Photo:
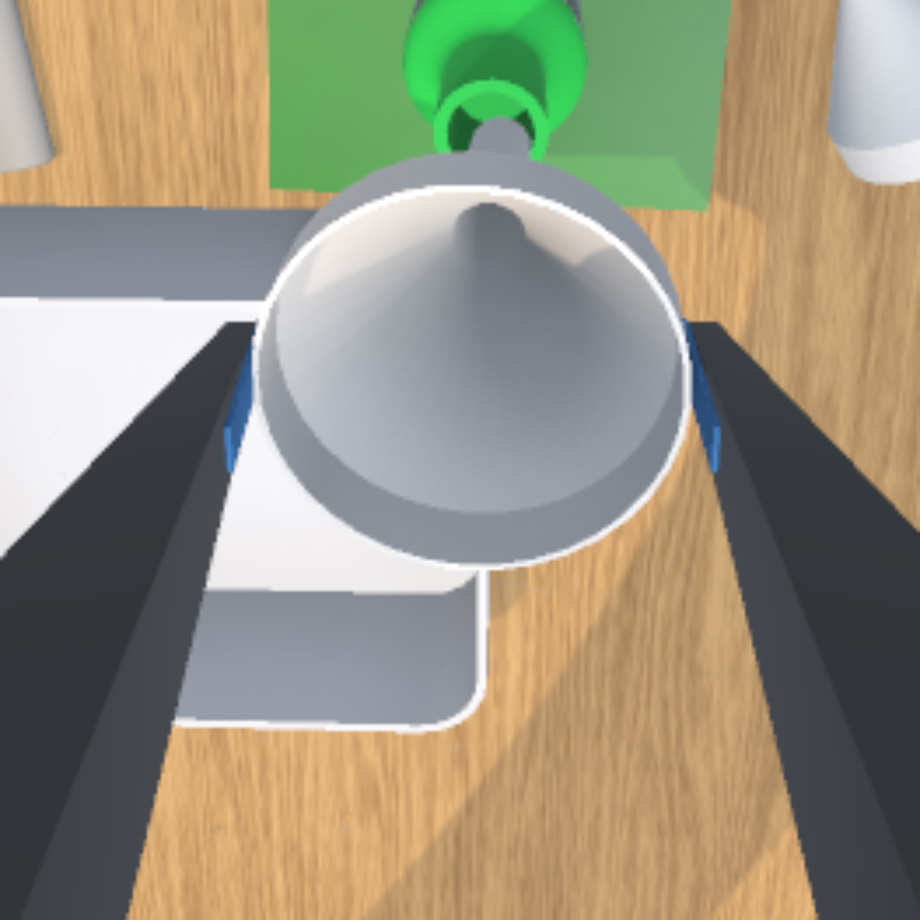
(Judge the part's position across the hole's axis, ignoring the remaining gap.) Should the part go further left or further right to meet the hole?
left

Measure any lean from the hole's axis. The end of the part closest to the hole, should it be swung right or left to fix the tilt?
It should be swung left.
